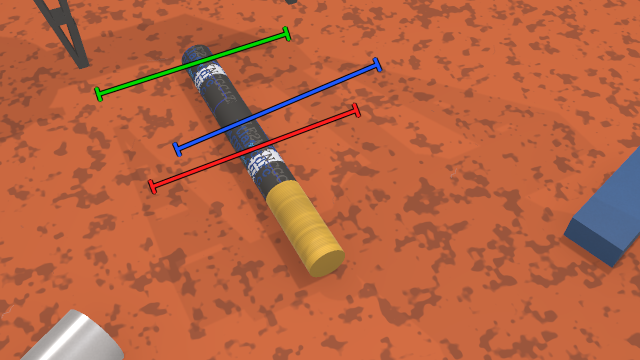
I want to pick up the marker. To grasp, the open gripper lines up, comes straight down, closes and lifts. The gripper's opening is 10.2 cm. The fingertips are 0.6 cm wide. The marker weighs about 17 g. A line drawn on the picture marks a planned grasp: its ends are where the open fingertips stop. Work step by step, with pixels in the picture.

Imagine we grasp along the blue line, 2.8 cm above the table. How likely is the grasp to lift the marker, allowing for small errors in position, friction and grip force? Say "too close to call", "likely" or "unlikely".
Open fingertips: (177, 149) and (377, 64)
Way in: clear.
Between the pads: nothing. They close 1.2 cm short of it.
Answer: unlikely
